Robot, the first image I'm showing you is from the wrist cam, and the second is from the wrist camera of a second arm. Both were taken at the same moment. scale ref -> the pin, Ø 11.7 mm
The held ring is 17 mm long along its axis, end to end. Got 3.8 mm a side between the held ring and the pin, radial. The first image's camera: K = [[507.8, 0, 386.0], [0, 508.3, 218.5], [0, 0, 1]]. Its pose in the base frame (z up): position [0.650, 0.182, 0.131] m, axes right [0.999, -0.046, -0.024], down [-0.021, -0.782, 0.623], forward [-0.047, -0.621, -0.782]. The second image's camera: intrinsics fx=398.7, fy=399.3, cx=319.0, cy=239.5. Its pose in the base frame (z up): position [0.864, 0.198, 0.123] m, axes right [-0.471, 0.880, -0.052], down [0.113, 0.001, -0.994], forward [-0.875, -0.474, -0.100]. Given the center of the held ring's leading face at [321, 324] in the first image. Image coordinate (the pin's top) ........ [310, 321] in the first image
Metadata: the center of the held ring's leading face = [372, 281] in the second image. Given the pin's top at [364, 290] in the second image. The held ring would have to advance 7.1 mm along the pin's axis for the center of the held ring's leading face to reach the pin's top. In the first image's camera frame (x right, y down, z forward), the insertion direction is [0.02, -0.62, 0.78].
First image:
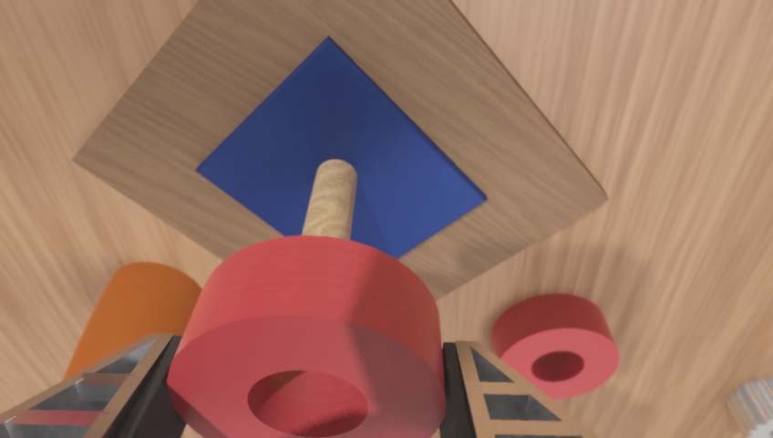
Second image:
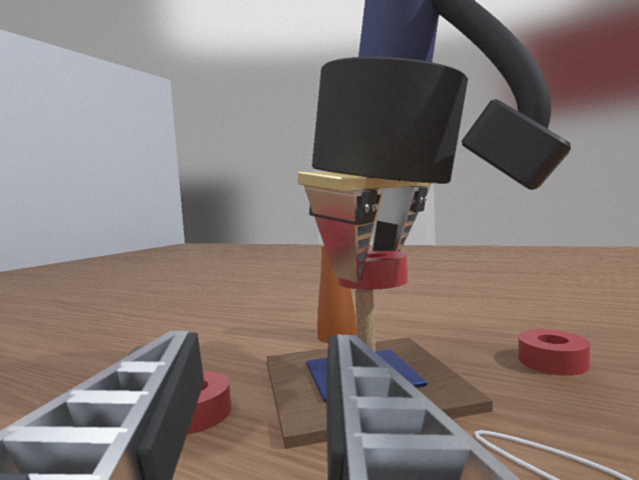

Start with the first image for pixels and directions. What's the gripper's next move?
Move the held ring 8.1 mm away from the camera. Then slide it straight on.
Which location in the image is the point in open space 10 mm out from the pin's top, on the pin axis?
[303, 362]
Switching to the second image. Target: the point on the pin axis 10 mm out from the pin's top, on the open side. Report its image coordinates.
[363, 275]
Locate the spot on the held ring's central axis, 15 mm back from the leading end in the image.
[371, 258]
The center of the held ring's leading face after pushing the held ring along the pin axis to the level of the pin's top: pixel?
[372, 292]
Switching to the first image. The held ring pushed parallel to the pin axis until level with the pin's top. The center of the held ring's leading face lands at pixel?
[325, 296]
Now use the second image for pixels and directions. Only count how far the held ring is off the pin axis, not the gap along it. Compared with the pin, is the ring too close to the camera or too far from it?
Too close
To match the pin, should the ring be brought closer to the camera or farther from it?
Farther
